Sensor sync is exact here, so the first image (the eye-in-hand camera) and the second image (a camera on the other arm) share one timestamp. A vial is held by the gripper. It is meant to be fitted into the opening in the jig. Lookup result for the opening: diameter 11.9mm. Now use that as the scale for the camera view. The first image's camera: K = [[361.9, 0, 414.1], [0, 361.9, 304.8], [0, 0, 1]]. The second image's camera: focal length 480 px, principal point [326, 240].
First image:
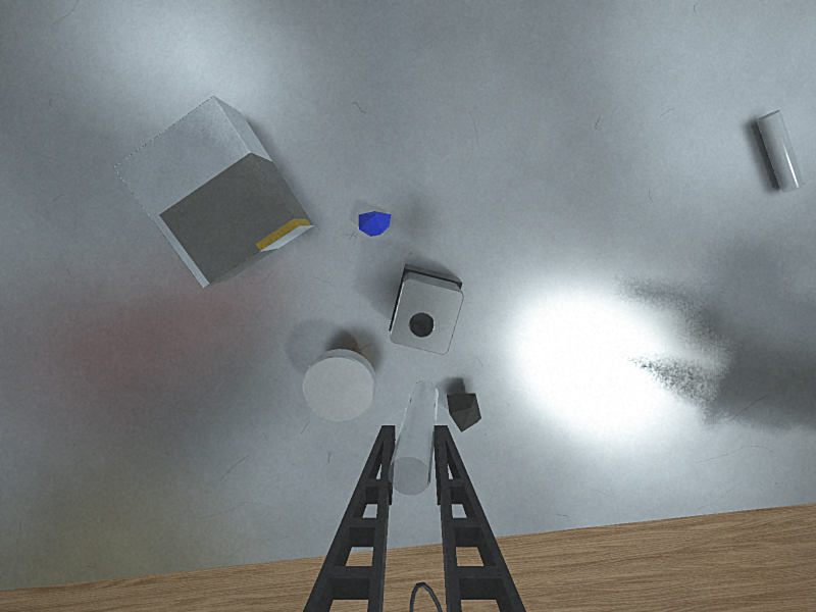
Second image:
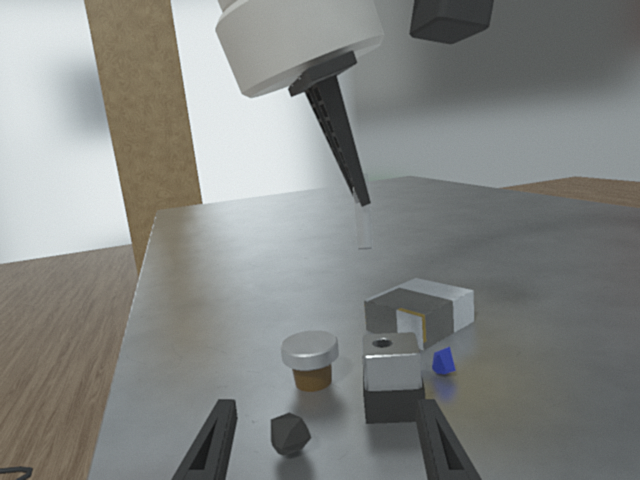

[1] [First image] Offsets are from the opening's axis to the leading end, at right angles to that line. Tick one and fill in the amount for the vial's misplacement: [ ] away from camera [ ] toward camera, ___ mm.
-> Away from camera, 6 mm

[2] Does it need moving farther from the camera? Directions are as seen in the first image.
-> No.

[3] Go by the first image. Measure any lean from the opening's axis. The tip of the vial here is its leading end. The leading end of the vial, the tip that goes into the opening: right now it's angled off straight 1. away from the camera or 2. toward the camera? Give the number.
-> 1

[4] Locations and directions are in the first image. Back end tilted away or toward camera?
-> toward

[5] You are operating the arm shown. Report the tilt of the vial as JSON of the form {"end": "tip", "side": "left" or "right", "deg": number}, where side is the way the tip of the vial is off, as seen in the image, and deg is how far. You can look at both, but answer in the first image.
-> {"end": "tip", "side": "right", "deg": 6}

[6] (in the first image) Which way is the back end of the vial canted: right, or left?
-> It's canted left.
